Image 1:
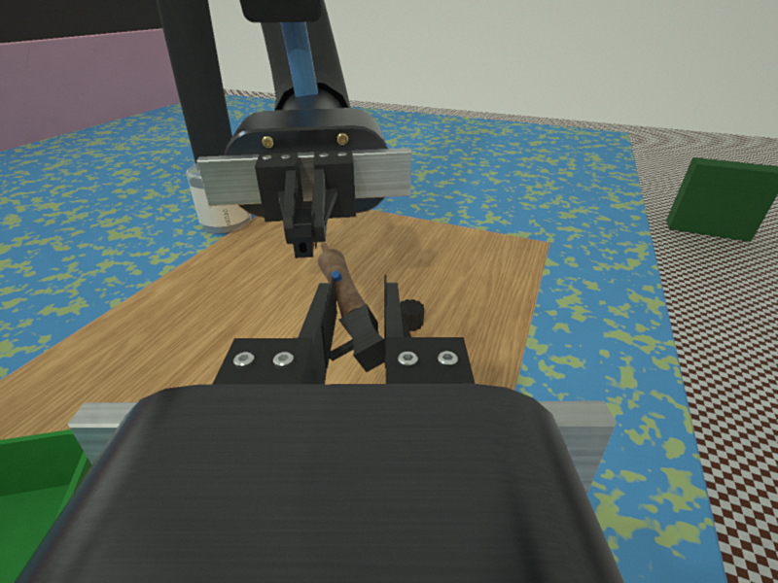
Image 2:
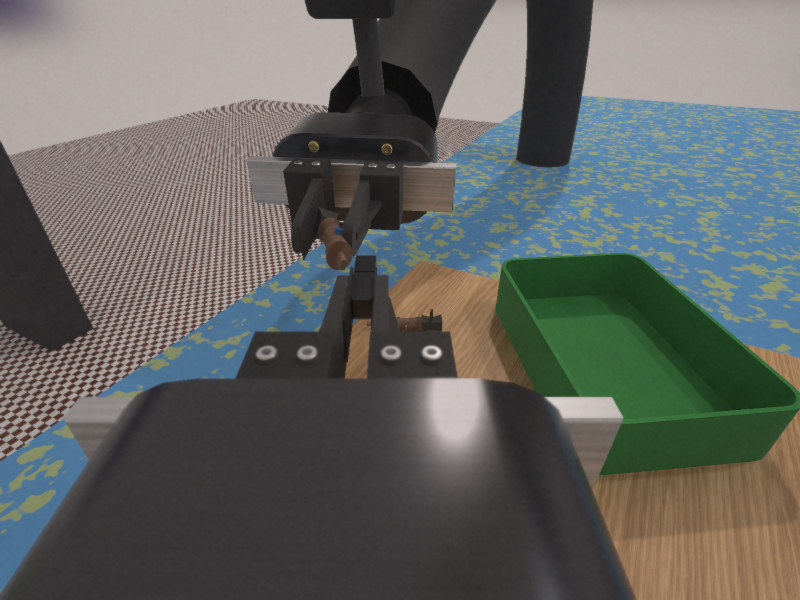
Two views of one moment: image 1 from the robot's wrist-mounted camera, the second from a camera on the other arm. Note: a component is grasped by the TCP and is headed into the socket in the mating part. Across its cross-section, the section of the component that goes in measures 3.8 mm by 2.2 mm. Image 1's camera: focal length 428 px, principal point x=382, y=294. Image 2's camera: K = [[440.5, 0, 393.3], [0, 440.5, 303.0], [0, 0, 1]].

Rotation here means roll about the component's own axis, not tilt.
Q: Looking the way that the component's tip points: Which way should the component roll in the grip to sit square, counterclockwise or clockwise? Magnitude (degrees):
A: 20.2° clockwise
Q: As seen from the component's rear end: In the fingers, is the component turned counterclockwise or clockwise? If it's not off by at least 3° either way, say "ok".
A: Counterclockwise
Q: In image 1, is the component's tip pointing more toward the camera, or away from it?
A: Away
